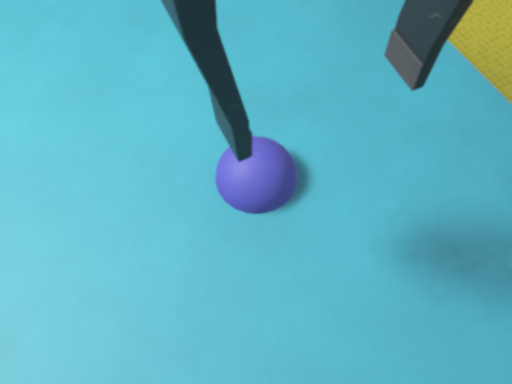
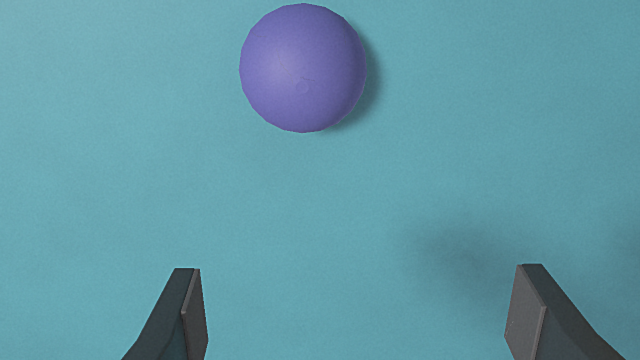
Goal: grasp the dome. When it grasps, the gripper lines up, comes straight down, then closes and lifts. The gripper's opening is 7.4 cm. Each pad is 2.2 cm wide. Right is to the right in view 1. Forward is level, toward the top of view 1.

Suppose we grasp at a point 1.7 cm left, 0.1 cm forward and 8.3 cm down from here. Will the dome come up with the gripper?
No
